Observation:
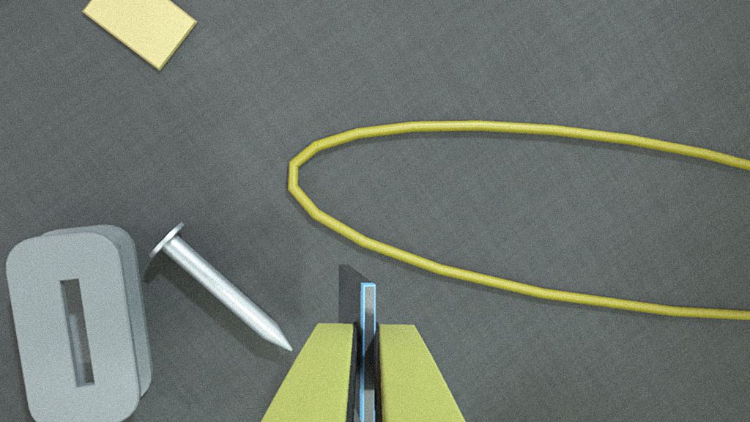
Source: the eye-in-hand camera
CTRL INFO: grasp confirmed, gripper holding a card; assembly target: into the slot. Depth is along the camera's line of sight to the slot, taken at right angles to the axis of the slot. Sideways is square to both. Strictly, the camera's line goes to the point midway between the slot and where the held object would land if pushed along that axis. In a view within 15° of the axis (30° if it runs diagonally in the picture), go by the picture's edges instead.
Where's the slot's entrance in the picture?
[77, 333]

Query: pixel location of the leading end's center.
[343, 317]

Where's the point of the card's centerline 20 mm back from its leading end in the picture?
[357, 338]

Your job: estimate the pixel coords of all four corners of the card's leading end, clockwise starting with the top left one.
[338, 264], [348, 264], [347, 370], [338, 371]

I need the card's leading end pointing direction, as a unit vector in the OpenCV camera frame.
[-0.19, -0.02, 0.98]

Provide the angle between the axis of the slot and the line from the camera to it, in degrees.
25

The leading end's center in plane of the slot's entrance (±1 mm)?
No

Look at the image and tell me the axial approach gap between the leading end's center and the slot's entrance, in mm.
16.3

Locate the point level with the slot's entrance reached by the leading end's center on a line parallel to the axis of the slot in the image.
[337, 299]

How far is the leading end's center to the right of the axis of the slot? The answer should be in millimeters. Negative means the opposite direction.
52.9

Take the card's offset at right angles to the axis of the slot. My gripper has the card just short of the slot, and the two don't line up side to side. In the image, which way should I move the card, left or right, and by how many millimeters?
Left, 52.9 mm

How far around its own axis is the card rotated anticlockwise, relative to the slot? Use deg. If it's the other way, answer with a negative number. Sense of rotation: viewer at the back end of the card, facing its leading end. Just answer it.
-7

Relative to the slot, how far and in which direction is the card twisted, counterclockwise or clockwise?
It's twisted 7° clockwise.

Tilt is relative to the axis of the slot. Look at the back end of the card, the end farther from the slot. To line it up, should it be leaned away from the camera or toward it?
Away

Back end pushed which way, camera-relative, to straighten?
Away from the camera.

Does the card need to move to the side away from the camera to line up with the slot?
Yes

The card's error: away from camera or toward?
Toward the camera.
